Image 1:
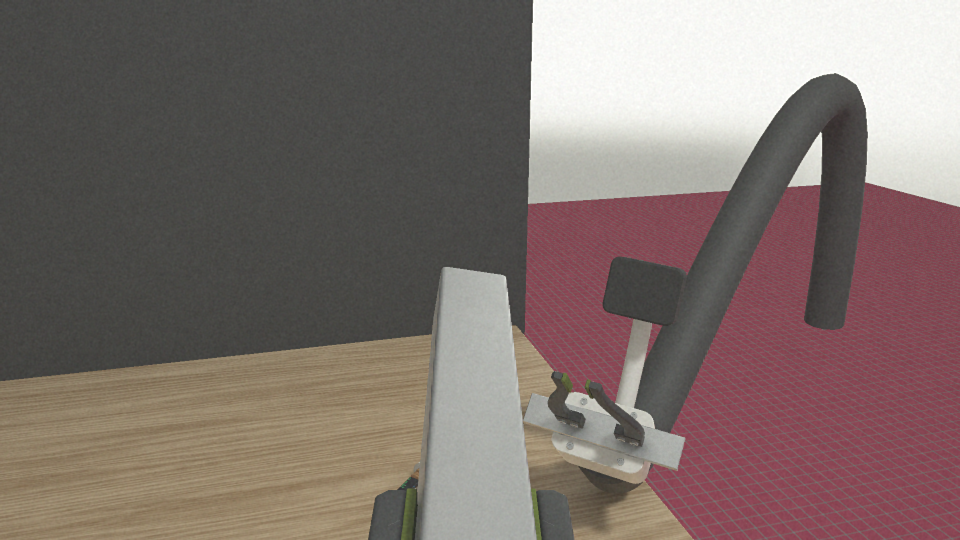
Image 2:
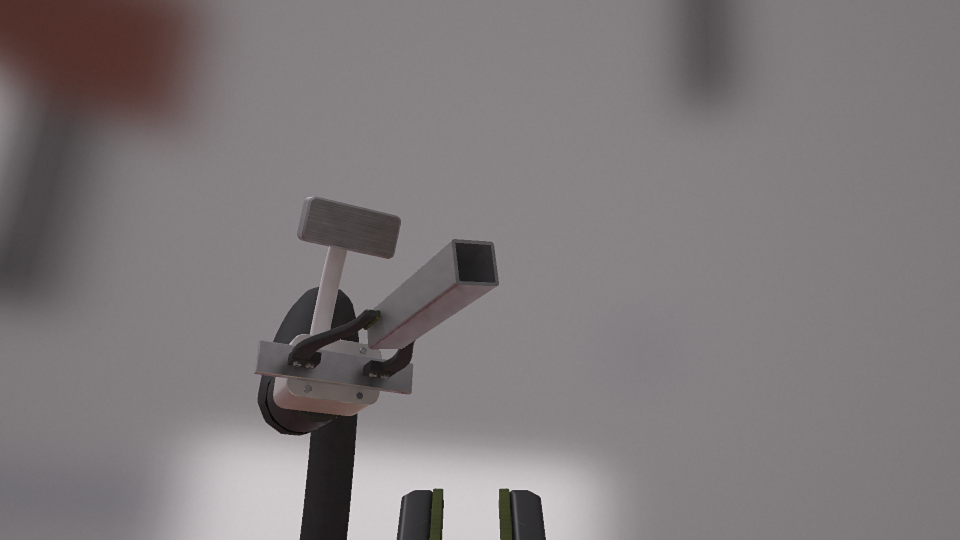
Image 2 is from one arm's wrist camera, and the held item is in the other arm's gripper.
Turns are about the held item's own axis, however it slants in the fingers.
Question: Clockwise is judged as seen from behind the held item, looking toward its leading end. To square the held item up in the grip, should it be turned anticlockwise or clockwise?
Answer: Anticlockwise
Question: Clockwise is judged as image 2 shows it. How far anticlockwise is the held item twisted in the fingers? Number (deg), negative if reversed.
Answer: 9
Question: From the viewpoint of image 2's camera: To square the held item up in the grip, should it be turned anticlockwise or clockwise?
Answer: Clockwise
